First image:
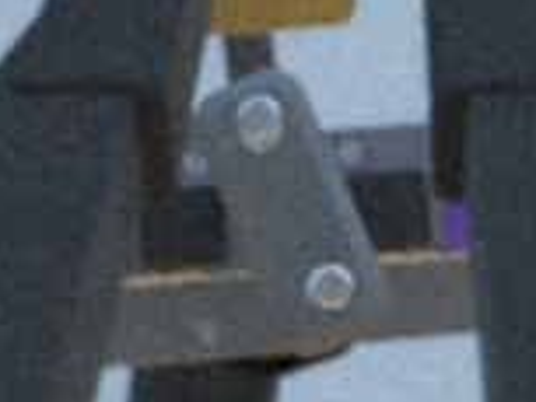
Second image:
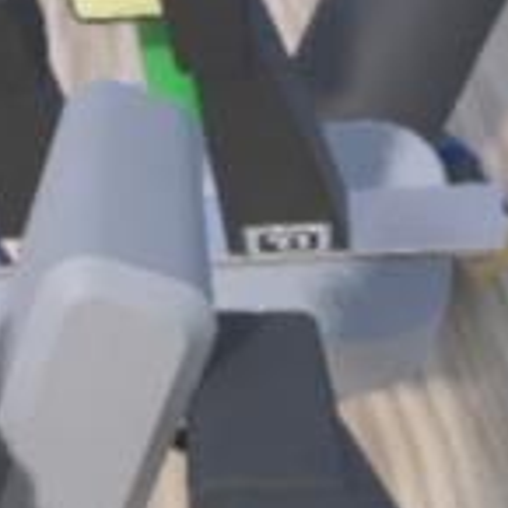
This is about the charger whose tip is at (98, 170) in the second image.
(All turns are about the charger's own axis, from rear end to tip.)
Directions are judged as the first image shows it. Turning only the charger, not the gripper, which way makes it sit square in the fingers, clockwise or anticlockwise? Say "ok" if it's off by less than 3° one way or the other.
Clockwise
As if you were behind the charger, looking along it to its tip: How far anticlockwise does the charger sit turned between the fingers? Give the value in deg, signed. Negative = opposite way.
-19
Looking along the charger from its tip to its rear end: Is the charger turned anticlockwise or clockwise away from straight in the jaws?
Anticlockwise
